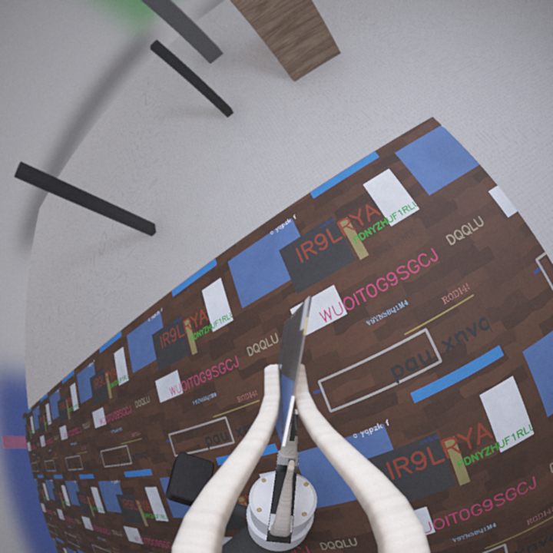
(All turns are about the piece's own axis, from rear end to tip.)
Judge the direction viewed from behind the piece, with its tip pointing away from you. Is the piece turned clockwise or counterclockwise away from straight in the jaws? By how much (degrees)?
Clockwise, 15°
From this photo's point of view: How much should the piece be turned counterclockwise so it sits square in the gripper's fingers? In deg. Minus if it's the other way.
15
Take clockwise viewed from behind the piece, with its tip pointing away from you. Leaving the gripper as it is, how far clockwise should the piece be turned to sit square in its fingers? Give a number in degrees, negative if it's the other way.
-15
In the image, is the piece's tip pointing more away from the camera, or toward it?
Away
